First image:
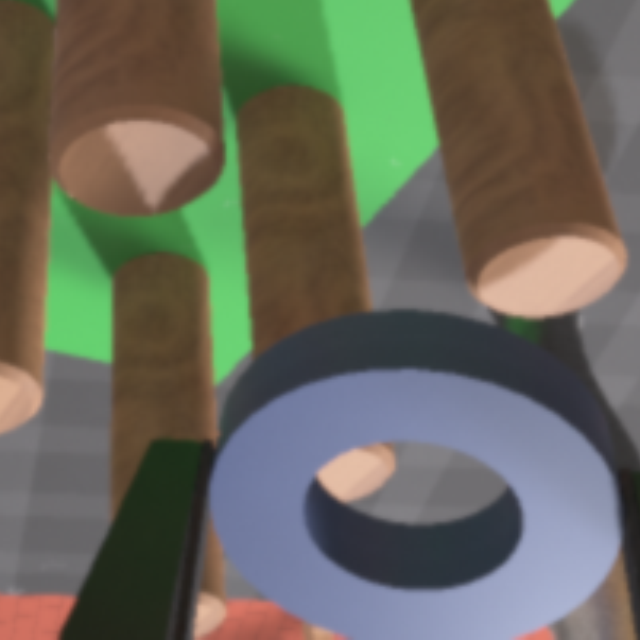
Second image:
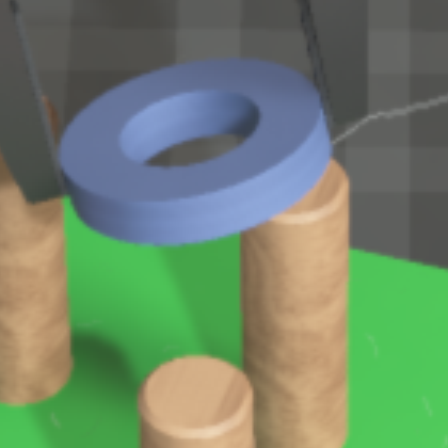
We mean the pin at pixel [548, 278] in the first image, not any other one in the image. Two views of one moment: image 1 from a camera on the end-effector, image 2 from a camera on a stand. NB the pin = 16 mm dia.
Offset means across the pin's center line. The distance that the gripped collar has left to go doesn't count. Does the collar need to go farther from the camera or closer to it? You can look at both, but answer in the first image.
Closer to the camera, by 6 mm.
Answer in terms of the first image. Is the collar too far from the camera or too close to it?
Too far from the camera, by 6 mm.
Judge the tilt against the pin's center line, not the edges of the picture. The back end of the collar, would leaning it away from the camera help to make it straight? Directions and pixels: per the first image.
Yes
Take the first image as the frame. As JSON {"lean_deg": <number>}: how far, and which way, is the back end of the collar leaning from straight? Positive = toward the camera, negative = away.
{"lean_deg": 15}
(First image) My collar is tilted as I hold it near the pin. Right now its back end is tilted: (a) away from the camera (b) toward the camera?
b
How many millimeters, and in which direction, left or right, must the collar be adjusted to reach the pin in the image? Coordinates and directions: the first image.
16 mm, right
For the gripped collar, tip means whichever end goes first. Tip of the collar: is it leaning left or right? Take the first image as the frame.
Right.
